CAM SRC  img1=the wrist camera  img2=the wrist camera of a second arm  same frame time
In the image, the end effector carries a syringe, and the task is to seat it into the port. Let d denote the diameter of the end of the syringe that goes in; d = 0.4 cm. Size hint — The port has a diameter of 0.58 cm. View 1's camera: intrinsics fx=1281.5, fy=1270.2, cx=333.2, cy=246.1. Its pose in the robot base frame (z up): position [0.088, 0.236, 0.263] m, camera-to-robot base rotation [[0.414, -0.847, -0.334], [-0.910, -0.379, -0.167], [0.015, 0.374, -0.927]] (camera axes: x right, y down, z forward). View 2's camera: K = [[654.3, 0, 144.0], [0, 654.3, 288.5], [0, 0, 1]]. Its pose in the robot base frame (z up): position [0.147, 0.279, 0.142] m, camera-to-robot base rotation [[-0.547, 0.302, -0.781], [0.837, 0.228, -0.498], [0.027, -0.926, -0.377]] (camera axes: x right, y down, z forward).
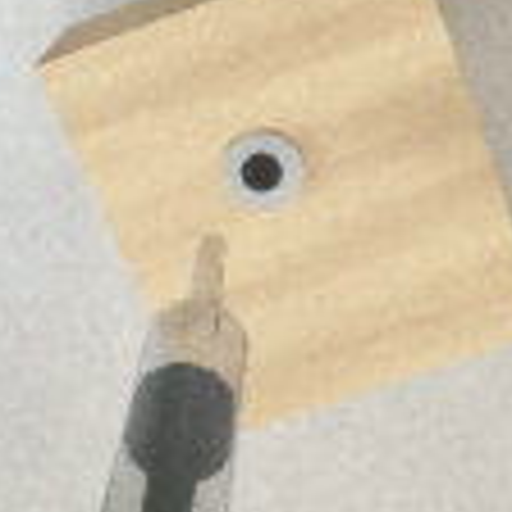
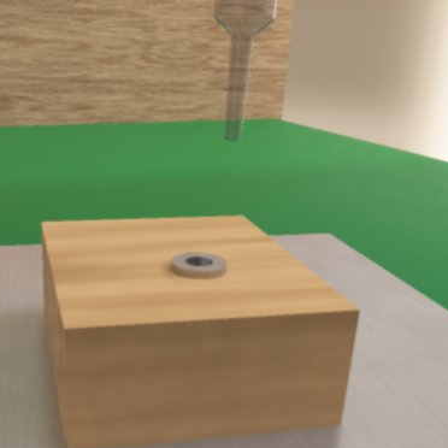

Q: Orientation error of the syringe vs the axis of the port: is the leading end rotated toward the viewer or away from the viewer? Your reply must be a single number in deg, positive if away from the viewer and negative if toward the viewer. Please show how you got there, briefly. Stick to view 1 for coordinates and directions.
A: Leading end at (213, 244)
30 mm back along its center line: (187, 390)
If it were straight, that would be at (190, 358)
The difference has a component of 33.3 px away from the viewer
At about 9.04 px/mm, that's 33.3 / 9.04 = 3.7 mm
Its rear end leans asin(3.7 / 30) = 7° that way, so its leading end points toward the viewer
Answer: -7
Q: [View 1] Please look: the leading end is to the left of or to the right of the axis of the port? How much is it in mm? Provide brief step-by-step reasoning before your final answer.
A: Leading end at (213, 244), port at (261, 172)
Gap along the axis ≈ 24.8 mm
Pushed straight in, it lands at (226, 177)
Its miss has a component of 34.5 px to the left
Scale that way ≈ 7.36 px/mm
Offset = 34.5 / 7.36 = 4.7 mm
Answer: 4.7 mm left
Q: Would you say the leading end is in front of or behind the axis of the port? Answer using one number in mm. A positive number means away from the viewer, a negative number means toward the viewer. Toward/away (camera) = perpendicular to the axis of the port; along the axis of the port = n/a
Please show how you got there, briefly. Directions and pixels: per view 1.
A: View 1: leading end at (213, 244), port at (261, 172)
View 2: leading end at (232, 139), port at (199, 261)
Let g be the gap along the axis, d the offset away from view 1's camera, and s the offset to the right in view 1
s ≈ -4.7 mm
In view 1 it looks 9.2 mm out along the axis: 0.32 g + 0.95 d + 0.04 s = 9.2
In view 2 it looks 23.5 mm out along the axis: 0.94 g + 0.33 d + 0.07 s = 23.5
Solving: g = 24.8 mm, d = 1.5 mm
Answer: 1.5
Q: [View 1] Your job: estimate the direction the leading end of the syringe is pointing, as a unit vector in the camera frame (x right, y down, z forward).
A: [0.00, -0.48, 0.88]
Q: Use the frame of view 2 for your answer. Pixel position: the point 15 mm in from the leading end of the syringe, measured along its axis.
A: (240, 56)
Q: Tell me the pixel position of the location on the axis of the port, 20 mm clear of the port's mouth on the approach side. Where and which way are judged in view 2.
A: (205, 164)
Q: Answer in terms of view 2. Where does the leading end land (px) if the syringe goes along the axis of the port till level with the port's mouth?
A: (222, 262)
